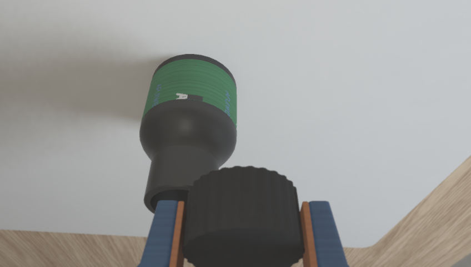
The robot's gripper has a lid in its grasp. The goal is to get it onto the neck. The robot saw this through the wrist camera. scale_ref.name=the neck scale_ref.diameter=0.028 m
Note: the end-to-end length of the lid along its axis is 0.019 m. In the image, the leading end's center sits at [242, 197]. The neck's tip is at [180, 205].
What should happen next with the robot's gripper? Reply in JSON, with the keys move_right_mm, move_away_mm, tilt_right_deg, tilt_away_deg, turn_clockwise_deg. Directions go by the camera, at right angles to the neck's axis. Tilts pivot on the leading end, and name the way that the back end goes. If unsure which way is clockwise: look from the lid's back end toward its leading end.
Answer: {"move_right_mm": -21.7, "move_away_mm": 19.3, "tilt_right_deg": 0, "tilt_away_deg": 0, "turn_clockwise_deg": 0}

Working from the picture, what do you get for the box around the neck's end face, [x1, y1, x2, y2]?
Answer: [145, 186, 215, 221]

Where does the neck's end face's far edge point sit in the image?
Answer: [181, 221]

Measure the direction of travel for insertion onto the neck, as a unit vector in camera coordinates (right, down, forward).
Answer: [0.00, -0.76, 0.65]

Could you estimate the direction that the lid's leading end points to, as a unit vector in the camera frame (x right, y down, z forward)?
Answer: [0.00, -0.75, 0.66]

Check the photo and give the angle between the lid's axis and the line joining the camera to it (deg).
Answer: 60°

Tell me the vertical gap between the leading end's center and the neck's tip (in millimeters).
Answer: 6.6 mm

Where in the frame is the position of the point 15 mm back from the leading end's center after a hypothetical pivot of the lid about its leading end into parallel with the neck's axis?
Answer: [243, 241]

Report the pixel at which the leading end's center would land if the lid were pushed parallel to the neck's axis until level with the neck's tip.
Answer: [242, 180]

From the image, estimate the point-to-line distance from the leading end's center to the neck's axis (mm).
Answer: 29.0 mm
